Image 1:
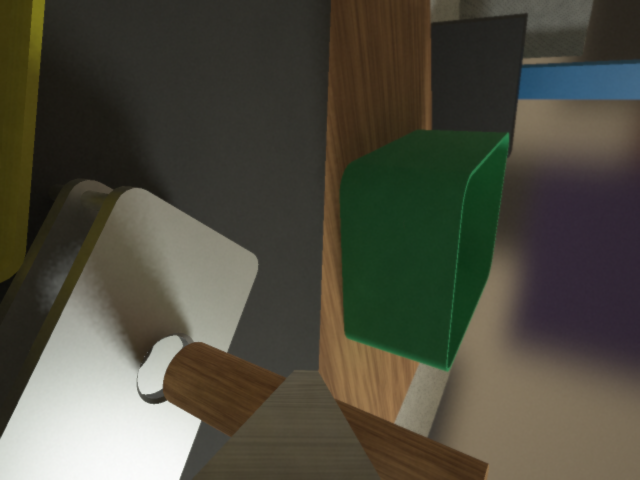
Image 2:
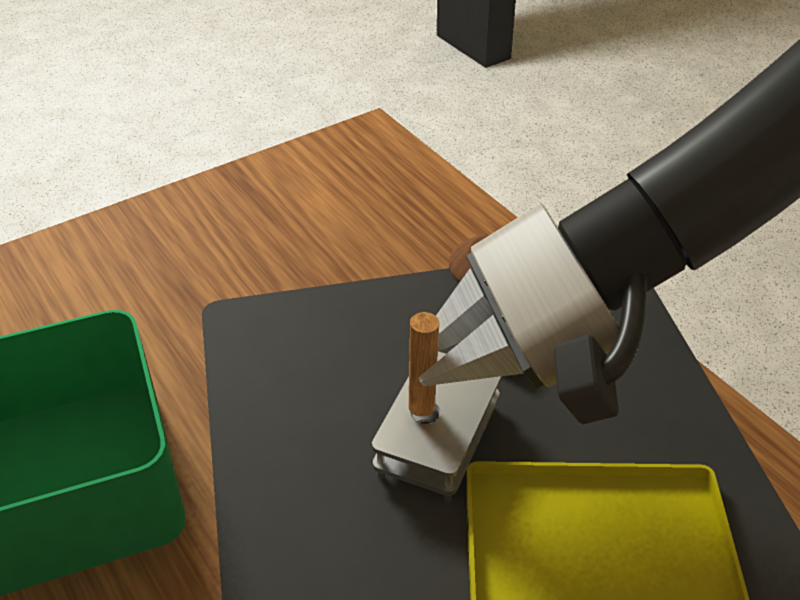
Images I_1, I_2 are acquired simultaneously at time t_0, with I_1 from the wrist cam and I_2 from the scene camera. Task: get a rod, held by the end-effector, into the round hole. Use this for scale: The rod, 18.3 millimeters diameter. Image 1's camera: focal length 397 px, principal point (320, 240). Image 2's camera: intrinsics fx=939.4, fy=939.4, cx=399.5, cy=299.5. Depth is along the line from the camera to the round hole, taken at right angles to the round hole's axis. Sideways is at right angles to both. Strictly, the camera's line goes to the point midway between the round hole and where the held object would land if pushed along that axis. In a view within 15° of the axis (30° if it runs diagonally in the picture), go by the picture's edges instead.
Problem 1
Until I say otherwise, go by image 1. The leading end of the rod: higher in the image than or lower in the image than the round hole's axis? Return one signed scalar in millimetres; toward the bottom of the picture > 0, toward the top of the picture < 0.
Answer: -1.3
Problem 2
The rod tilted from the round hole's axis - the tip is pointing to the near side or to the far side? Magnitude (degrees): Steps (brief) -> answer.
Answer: Tip at (189, 372)
50 mm back along its center line: (338, 446)
If it were straight, that would be at (340, 445)
The difference has a component of 1.0 px to the near side
At about 1.43 px/mm, that's 1.0 / 1.43 = 0.7 mm
Its back end leans asin(0.7 / 50) = 1° that way, so its tip points to the far side
Final answer: far side, 1 degree
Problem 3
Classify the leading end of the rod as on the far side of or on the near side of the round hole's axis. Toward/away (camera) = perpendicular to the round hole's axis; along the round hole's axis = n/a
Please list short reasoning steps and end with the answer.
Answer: Image 1: tip at (189, 372), round hole at (168, 368)
Image 2: tip at (421, 406), round hole at (425, 412)
Let g be the gap along the axis, d the offset away from image 1's camera, and s the offset downward in image 1
s ≈ -1.3 mm
In image 1 it looks 5.8 mm out along the axis: 0.73 g + 0.68 d = 5.8
In image 2 it looks -2.8 mm across the axis (right is positive): -0.83 d + 0.55 s = -2.8
Solving: g = 5.6 mm, d = 2.5 mm
Final answer: far side
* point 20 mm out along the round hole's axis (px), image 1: (218, 392)
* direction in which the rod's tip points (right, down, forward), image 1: [-0.85, -0.17, 0.50]
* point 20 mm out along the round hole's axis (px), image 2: (426, 392)
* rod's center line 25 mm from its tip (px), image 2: (422, 381)
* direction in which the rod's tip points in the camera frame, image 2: [-0.01, 0.73, 0.68]
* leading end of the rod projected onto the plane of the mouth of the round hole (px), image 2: (421, 411)
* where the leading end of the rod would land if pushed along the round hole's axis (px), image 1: (176, 366)
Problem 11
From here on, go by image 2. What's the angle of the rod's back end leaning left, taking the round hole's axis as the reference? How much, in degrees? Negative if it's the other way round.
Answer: -1
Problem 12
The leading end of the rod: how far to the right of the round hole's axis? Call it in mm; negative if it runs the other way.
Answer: -2.8
